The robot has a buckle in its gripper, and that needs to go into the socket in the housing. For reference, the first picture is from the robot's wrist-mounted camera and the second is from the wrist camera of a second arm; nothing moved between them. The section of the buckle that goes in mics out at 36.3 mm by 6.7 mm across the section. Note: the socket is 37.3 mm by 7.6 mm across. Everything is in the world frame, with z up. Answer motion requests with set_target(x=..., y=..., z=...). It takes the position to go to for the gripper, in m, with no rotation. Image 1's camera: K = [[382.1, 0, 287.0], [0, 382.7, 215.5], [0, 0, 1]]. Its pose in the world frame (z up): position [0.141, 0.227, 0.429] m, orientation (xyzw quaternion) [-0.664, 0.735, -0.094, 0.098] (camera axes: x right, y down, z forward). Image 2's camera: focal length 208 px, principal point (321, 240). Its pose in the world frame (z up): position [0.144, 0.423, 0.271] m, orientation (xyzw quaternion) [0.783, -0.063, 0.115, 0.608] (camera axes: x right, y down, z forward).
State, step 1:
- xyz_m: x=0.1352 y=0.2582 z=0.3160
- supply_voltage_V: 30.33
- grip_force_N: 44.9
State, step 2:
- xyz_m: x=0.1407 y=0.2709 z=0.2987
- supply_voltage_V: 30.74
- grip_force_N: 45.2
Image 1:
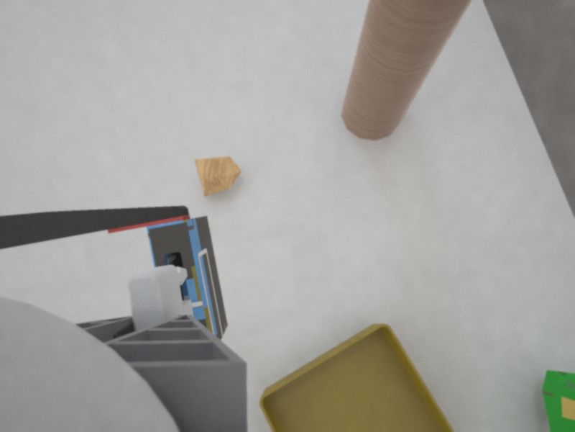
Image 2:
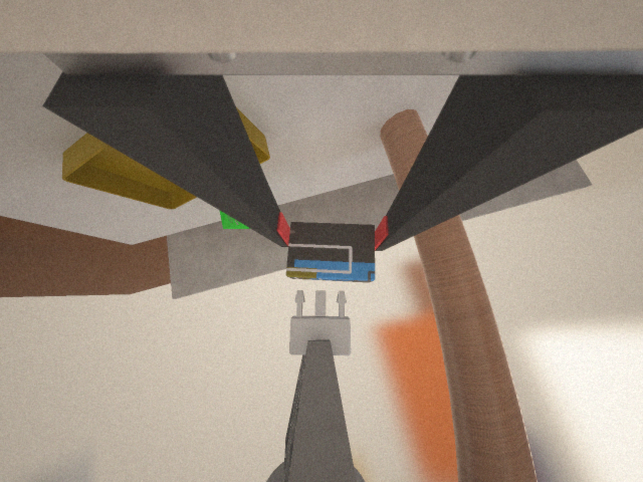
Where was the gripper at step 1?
x=0.1352 y=0.2582 z=0.3160
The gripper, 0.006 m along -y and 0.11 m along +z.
set_target(x=0.1407, y=0.2649, z=0.4087)
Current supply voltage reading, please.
30.74 V
